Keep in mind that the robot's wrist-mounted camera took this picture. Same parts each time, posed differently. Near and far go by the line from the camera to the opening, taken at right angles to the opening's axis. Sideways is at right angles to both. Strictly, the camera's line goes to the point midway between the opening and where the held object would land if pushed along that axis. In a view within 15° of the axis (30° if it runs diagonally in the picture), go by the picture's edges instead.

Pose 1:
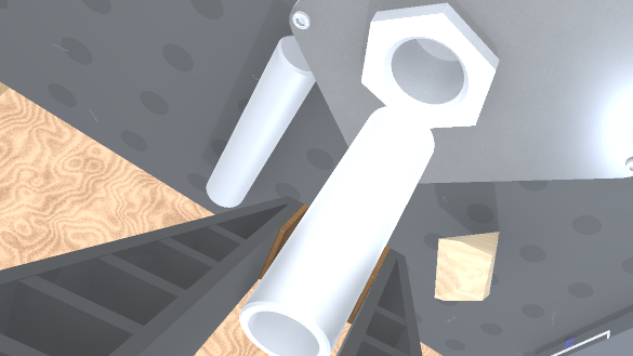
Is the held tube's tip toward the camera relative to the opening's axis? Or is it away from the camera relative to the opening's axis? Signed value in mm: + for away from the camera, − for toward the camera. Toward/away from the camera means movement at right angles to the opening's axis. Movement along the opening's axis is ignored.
-6.0
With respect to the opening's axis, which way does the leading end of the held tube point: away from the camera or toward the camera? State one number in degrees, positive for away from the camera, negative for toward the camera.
5.3
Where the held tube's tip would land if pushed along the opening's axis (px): (433,61)
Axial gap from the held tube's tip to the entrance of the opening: 33.7 mm

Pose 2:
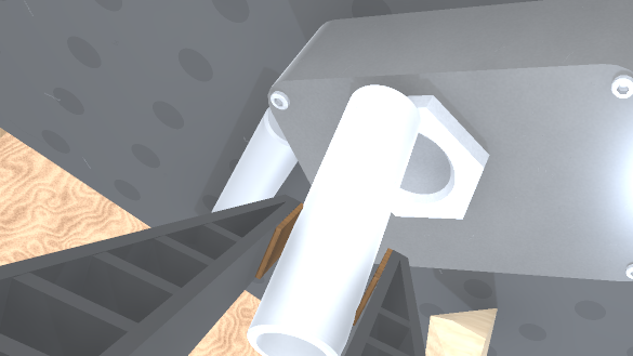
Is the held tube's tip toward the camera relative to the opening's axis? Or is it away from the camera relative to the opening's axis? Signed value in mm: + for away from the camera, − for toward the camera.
-13.0
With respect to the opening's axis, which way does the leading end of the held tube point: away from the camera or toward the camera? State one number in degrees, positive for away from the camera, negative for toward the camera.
-1.4
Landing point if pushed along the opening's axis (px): (386,112)
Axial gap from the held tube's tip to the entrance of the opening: 1.3 mm

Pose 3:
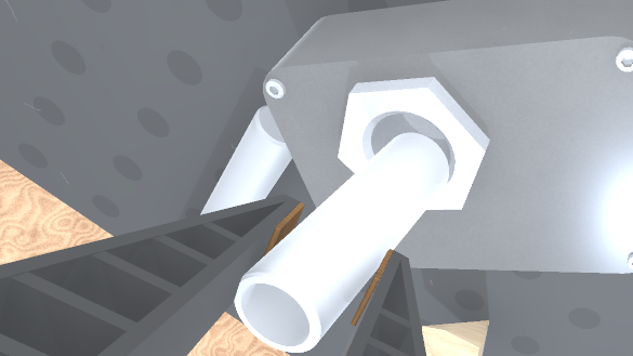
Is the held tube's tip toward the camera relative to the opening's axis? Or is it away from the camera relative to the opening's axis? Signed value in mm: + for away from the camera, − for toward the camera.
0.2
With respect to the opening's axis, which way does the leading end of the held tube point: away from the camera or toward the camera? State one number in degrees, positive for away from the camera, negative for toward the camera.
7.5
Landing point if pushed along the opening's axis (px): (418,161)
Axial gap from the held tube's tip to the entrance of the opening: 2.0 mm

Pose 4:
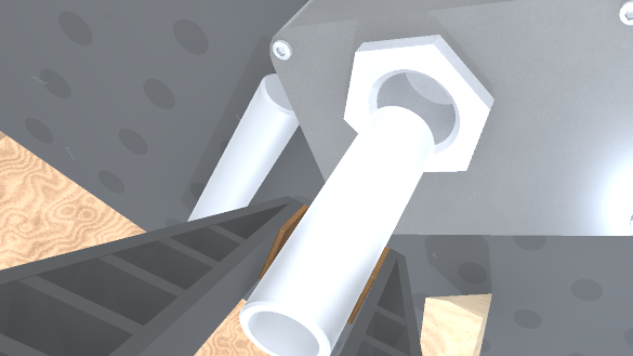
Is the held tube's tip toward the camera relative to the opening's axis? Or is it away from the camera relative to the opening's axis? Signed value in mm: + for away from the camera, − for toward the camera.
0.0
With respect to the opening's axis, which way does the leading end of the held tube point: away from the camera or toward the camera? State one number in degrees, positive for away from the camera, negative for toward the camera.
0.0
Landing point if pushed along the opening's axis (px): (413,114)
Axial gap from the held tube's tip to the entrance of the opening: 11.4 mm
